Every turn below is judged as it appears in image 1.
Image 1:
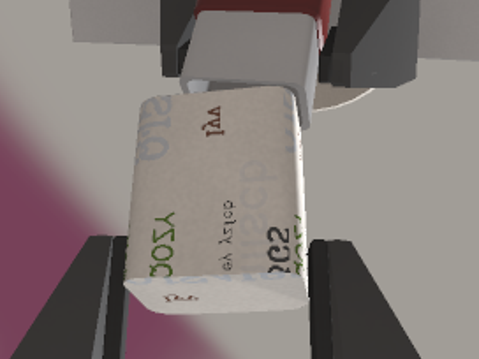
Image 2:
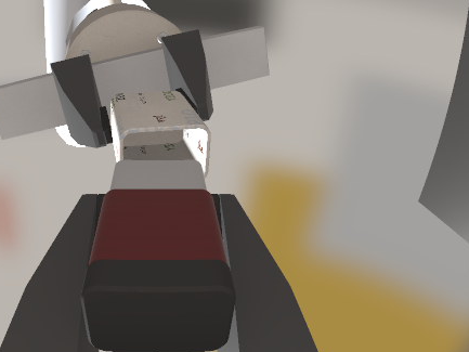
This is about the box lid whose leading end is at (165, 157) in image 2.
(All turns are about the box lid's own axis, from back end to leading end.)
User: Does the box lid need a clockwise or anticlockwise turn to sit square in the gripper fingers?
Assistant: clockwise
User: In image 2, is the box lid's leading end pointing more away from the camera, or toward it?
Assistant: toward
